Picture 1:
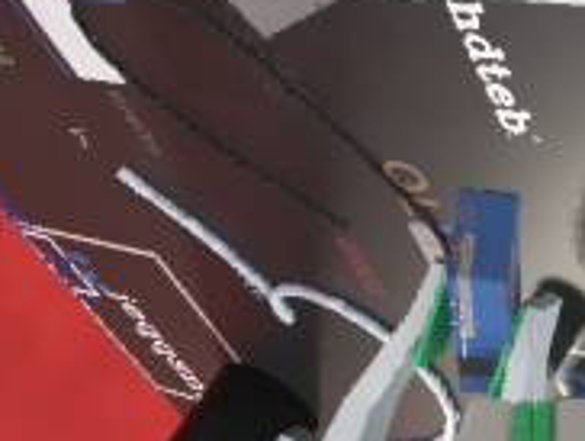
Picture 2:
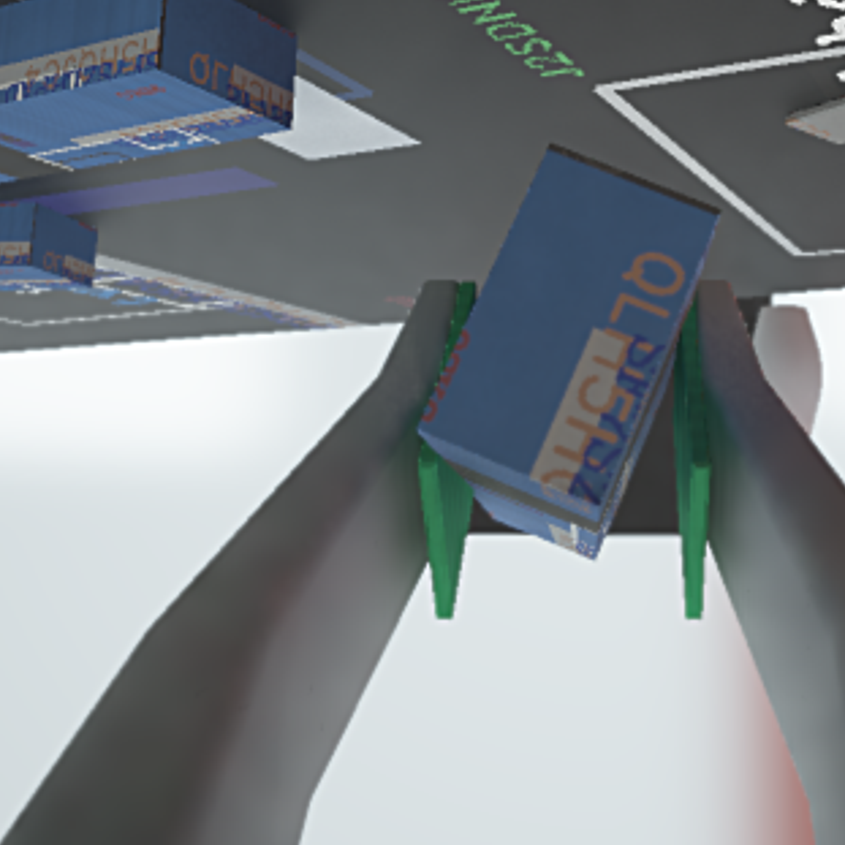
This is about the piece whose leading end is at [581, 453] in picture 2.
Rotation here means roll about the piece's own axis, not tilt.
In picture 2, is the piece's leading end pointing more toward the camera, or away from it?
away

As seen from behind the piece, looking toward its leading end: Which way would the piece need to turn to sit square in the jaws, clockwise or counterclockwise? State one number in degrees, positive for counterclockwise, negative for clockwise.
22

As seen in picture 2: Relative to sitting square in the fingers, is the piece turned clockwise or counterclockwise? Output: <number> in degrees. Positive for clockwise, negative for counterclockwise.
22
